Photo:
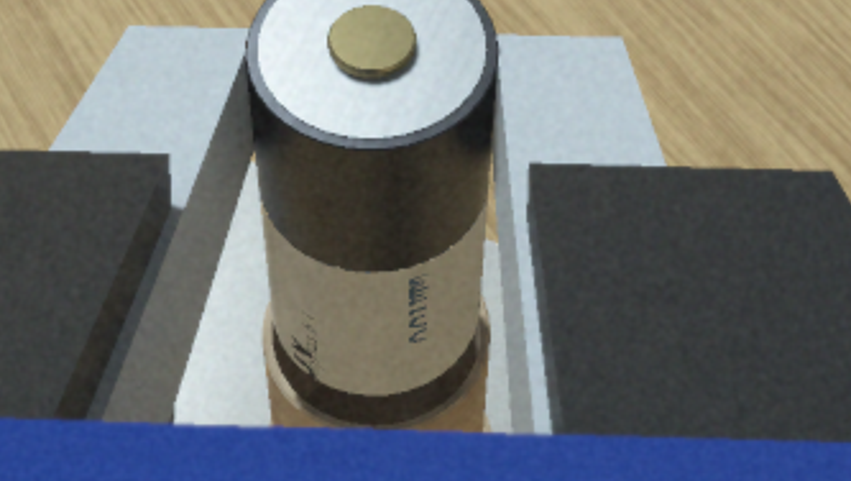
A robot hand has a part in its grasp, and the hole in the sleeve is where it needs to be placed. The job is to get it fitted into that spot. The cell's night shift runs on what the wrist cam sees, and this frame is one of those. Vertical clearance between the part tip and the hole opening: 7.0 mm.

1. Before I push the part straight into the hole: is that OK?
Yes. It's lined up and straight, so push it straight in.
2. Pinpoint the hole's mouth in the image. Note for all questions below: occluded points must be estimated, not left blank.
(376, 327)
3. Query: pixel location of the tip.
(375, 300)
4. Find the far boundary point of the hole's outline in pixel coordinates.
(374, 238)
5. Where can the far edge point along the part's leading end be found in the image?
(373, 212)
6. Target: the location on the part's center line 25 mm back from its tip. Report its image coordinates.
(374, 185)
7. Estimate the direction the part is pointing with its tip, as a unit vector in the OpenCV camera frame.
[-0.01, 0.69, 0.73]
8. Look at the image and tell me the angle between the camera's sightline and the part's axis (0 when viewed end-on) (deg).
31
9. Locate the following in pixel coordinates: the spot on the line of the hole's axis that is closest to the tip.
(375, 298)
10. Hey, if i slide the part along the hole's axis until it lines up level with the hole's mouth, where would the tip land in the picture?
(376, 329)
